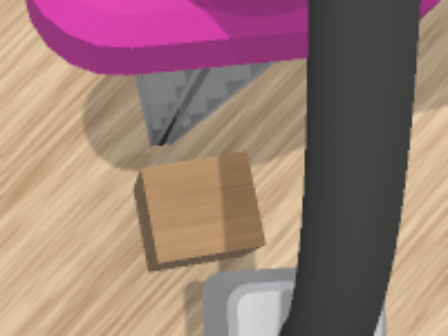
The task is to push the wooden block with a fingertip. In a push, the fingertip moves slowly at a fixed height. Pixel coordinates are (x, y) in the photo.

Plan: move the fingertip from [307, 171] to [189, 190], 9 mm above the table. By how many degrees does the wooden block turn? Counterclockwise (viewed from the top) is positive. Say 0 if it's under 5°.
34
